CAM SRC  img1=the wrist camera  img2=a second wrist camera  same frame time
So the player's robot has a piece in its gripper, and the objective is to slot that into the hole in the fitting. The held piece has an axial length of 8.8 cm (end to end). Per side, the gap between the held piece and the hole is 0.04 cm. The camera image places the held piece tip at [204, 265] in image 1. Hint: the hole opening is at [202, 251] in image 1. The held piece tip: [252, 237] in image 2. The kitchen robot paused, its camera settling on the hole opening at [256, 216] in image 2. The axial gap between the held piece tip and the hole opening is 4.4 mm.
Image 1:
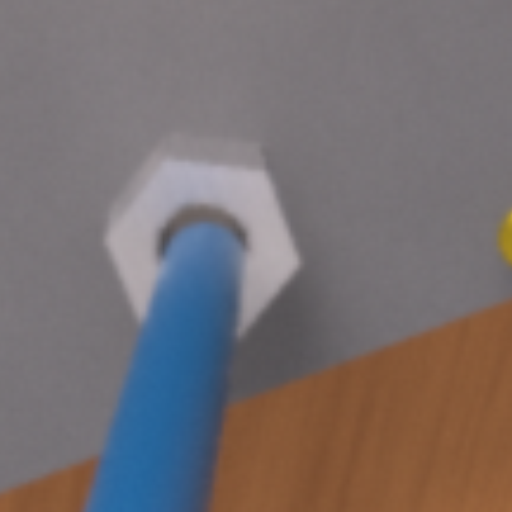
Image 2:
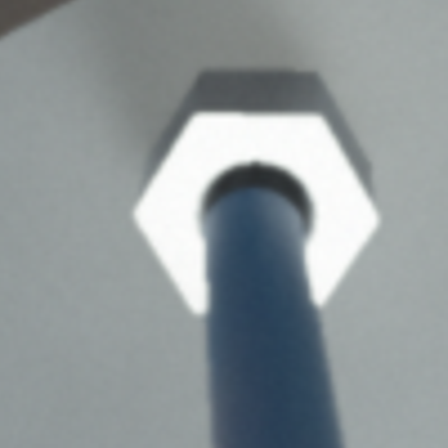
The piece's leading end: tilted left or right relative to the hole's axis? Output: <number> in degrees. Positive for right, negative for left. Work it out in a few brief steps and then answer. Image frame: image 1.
Leading end at [204, 265]
50 mm back along its center line: [158, 465]
If it were straight, that would be at [204, 471]
The difference has a component of 46.0 px left
At about 14.89 px/mm, that's 46.0 / 14.89 = 3.1 mm
Its rear end leans asin(3.1 / 50) = 4° that way, so its leading end points right
Final answer: 4
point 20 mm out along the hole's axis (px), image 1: [202, 315]
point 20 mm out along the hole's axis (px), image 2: [252, 327]
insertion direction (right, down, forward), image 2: [-0.02, -0.33, 0.94]
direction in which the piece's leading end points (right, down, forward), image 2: [-0.08, -0.33, 0.94]
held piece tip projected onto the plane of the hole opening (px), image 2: [253, 215]
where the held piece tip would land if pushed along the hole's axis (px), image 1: [204, 253]
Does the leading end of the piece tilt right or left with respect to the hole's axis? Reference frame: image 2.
left
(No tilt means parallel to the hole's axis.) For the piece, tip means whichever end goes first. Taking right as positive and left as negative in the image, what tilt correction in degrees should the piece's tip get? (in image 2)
4°
